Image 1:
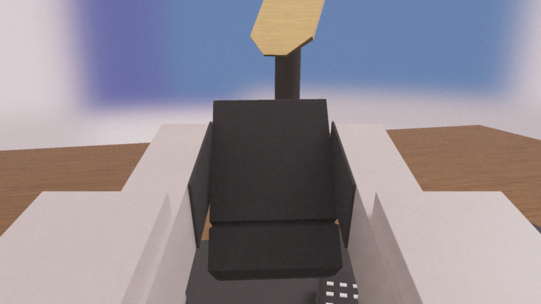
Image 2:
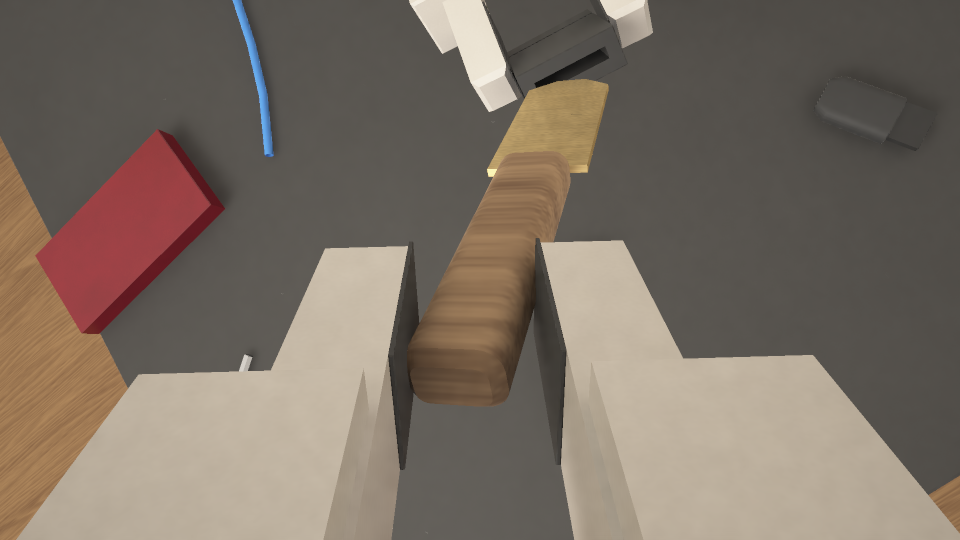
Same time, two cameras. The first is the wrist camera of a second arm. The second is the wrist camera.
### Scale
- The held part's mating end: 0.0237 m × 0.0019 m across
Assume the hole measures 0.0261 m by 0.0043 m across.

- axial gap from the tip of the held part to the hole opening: 20.4 mm
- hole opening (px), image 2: (571, 70)
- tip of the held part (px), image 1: (275, 55)
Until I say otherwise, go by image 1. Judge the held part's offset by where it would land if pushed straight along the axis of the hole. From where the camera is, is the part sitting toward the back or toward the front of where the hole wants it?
front
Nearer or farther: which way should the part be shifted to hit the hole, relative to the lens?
Farther
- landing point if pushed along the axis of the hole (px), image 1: (277, 106)
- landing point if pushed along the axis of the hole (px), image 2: (563, 69)
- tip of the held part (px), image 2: (571, 81)
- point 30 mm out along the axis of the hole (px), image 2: (586, 89)
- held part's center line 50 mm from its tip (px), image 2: (545, 148)
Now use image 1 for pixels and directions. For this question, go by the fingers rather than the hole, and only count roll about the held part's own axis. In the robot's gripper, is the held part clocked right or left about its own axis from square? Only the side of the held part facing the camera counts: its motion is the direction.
right
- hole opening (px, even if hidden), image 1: (269, 109)
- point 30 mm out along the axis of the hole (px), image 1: (267, 36)
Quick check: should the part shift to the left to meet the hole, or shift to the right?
It should shift to the left.
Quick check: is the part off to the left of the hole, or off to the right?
It's off to the right.
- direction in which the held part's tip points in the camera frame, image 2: [0.24, -0.57, 0.79]
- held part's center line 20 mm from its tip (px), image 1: (289, 12)
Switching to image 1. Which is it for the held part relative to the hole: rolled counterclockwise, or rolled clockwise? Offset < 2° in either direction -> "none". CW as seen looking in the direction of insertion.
clockwise
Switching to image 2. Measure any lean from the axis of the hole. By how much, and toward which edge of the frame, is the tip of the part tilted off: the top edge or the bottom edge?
8° toward the top edge
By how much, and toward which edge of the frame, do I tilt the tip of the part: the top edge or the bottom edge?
8° toward the bottom edge
